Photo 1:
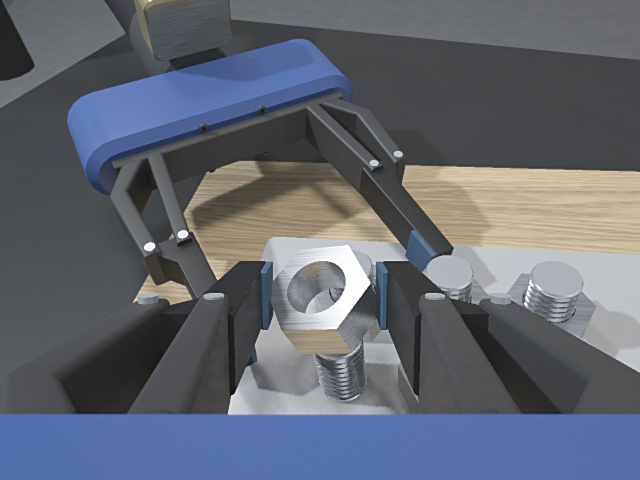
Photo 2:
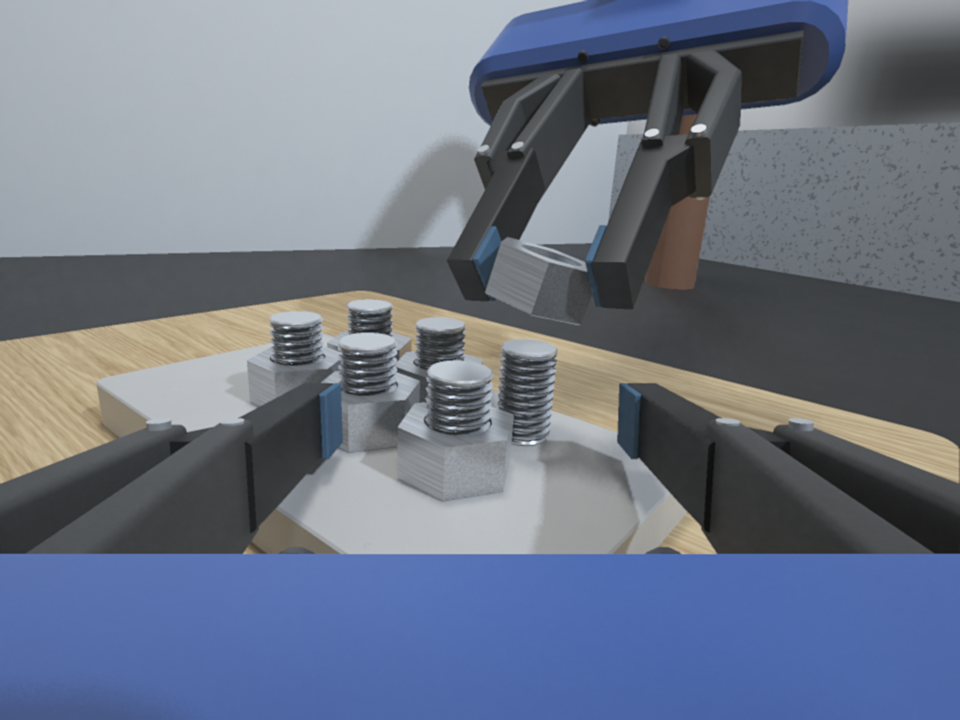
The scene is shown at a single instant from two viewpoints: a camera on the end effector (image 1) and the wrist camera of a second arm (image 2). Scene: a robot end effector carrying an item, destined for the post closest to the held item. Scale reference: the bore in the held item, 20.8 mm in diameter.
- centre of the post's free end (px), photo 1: [336, 336]
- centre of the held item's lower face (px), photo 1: [332, 312]
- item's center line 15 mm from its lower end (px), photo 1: [318, 289]
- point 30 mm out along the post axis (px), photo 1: [329, 284]
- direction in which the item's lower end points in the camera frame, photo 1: [0.32, 0.61, 0.73]
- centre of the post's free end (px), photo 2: [529, 346]
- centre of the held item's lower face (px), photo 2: [534, 303]
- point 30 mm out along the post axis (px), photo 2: [537, 258]
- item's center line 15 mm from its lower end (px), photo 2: [549, 260]
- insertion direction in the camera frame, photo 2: [-0.05, 0.95, 0.31]
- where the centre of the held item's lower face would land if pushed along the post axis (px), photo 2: [530, 346]
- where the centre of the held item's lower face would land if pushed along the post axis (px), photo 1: [335, 336]

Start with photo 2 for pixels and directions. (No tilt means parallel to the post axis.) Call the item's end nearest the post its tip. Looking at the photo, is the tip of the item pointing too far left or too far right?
It's pointing too far left.
